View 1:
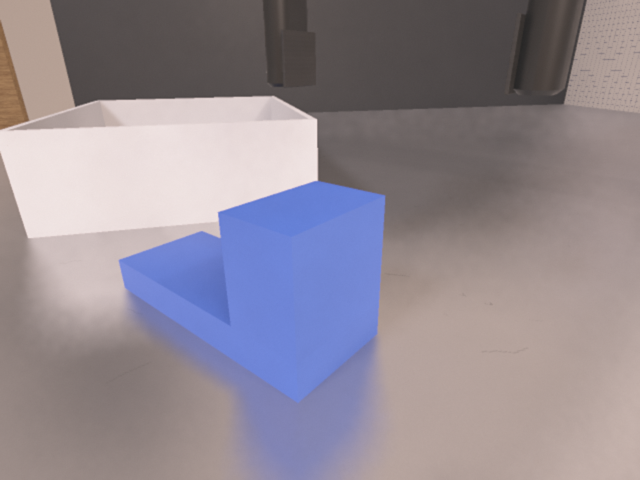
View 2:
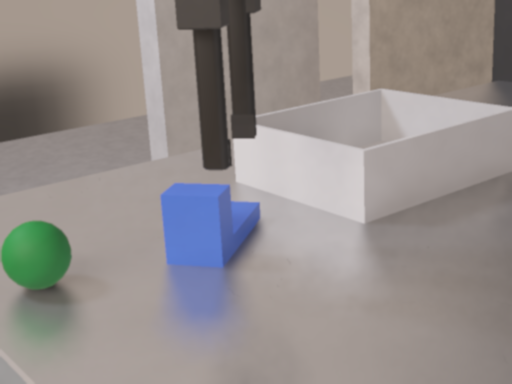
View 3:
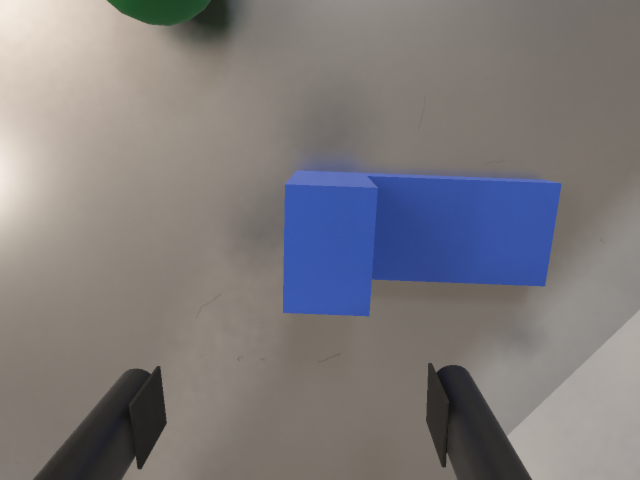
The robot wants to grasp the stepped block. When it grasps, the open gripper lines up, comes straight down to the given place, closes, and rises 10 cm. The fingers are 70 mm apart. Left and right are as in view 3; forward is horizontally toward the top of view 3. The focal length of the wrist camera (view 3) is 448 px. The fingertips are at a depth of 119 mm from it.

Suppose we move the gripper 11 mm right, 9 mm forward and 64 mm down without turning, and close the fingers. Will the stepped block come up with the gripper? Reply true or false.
true

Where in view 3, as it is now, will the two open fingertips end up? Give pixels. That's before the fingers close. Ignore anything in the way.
(247, 283) and (422, 281)

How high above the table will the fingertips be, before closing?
18 mm

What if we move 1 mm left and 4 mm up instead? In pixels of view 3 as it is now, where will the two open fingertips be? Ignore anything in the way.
(155, 404) and (428, 401)

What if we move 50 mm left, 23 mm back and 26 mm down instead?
(48, 409) and (255, 408)
